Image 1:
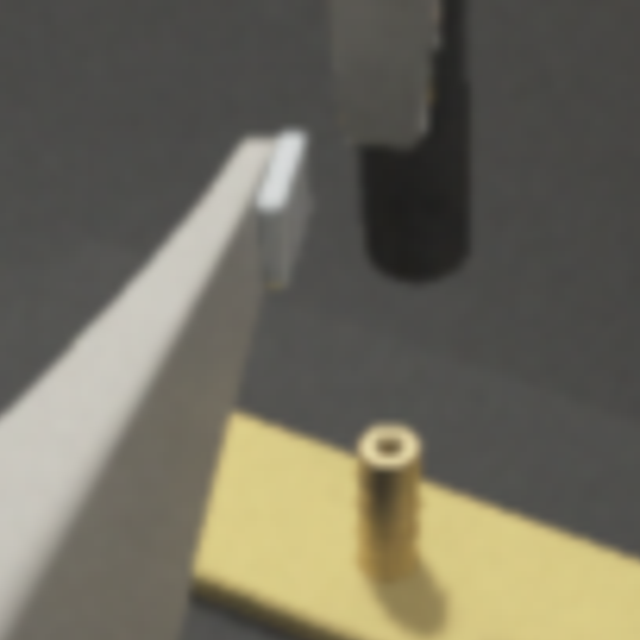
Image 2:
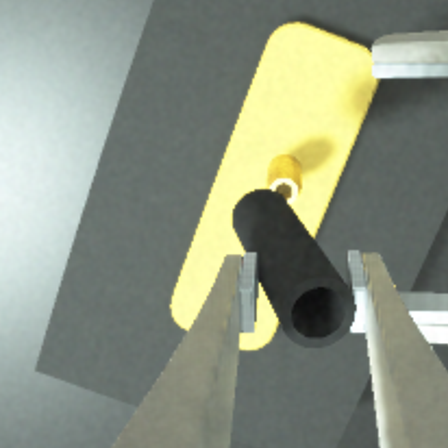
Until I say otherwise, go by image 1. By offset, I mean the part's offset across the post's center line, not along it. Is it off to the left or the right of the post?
right
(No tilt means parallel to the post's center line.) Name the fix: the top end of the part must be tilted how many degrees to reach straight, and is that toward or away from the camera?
13 degrees away from the camera
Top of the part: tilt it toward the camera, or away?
Away
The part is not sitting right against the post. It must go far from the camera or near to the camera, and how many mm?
Near to the camera, by 4 mm.
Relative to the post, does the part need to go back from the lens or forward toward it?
Forward toward the lens, 4 mm.
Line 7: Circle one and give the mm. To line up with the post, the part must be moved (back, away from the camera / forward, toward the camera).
Forward, toward the camera, 4 mm
